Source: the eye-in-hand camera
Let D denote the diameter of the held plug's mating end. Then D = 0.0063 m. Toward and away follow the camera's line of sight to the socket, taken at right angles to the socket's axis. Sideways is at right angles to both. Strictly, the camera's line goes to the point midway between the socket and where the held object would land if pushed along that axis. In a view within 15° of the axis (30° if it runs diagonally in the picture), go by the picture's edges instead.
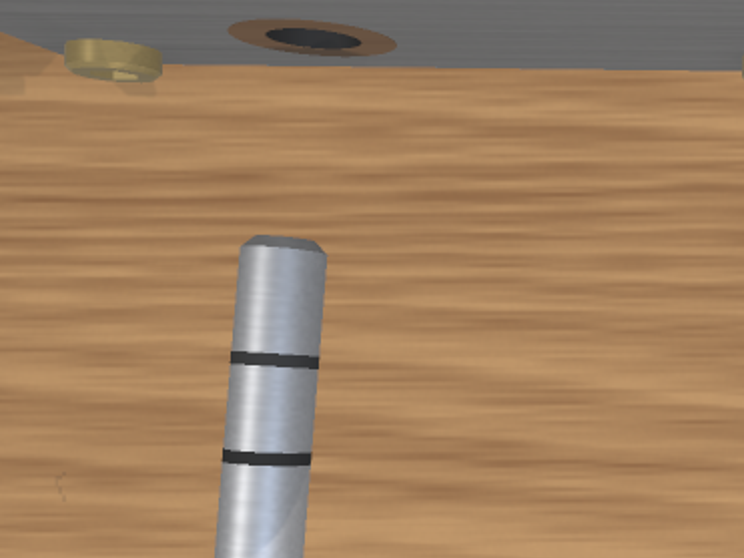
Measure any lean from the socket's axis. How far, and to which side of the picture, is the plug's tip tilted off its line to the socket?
4° to the right

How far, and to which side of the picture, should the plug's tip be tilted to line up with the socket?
4° to the left

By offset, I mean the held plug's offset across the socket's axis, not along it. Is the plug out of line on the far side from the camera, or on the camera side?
On the far side from the camera, 4.7 mm.

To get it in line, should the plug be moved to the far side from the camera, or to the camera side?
To the camera side, 4.7 mm.

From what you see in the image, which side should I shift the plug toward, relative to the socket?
The right

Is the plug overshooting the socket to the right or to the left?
left

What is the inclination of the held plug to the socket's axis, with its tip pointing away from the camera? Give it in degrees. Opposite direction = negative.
1
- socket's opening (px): [314, 38]
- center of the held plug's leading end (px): [285, 239]
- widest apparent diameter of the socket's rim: 97 px
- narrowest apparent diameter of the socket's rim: 19 px
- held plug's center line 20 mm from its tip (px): [264, 495]
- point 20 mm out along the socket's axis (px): [311, 303]
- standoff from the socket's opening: 14.9 mm
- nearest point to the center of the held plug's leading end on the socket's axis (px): [312, 235]
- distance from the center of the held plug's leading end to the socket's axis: 5.1 mm
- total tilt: 4°
